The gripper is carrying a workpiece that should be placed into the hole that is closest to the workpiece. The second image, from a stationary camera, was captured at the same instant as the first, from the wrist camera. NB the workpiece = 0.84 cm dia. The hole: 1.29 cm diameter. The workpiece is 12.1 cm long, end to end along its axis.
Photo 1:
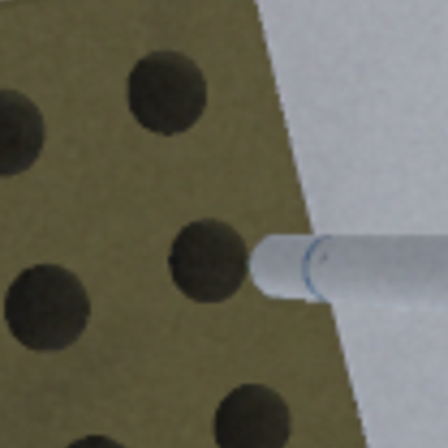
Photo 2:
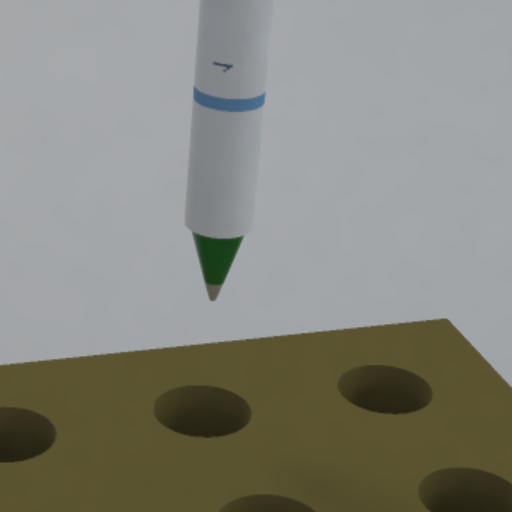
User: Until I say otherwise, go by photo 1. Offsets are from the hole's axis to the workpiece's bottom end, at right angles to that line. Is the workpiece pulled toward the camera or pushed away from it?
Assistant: pulled
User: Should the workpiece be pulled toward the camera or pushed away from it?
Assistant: pushed
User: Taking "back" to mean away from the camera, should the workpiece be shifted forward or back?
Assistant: back
